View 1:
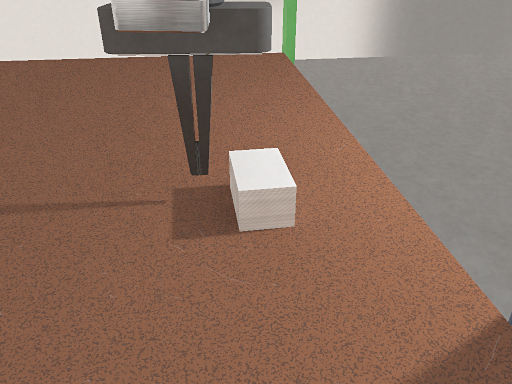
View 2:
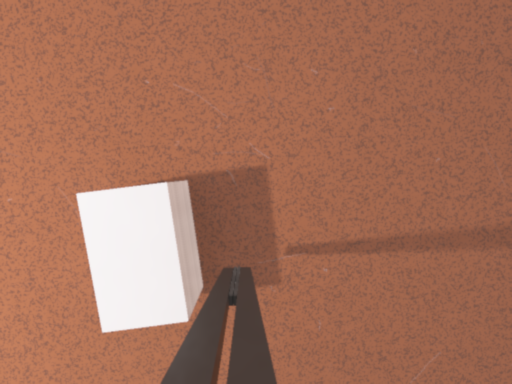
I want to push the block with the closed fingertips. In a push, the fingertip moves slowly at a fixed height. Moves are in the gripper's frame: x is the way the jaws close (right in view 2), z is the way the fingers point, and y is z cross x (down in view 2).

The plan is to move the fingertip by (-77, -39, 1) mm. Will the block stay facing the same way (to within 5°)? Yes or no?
No

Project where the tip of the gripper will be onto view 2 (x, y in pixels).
(122, 216)

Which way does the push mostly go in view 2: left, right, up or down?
left
